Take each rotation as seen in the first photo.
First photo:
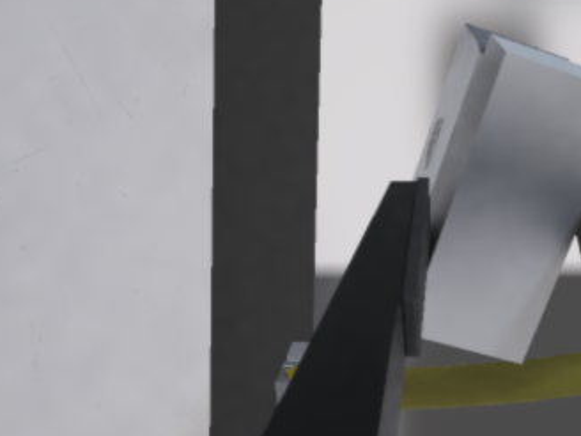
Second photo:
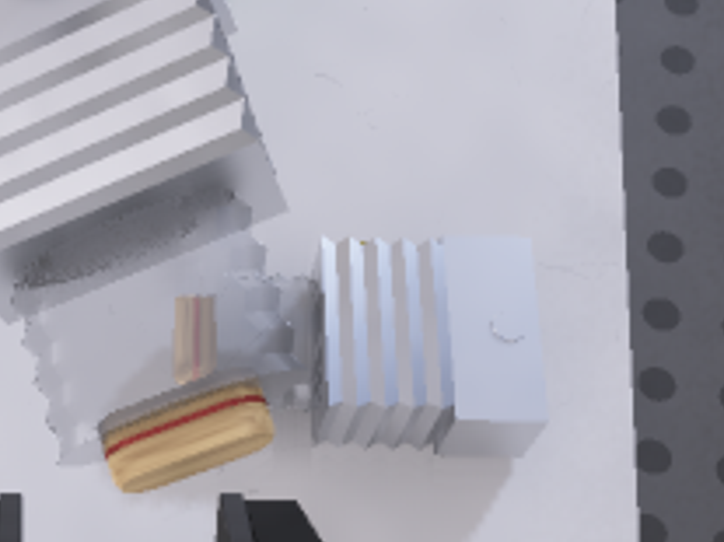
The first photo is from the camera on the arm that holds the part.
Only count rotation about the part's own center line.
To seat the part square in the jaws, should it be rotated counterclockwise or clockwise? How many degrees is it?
counterclockwise, 19.2 deg
